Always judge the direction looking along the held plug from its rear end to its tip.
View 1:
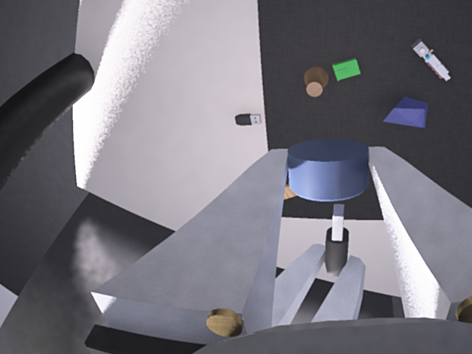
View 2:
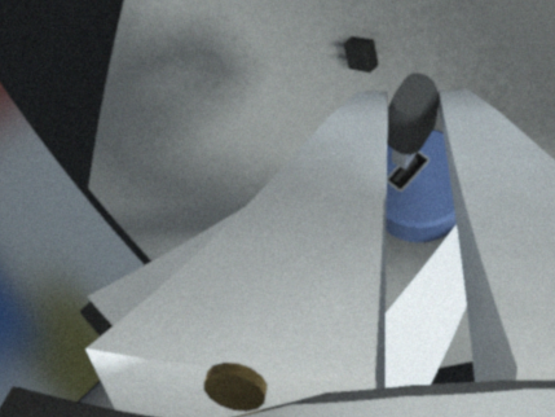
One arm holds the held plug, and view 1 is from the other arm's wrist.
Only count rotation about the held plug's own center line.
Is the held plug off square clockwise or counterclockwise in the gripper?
clockwise
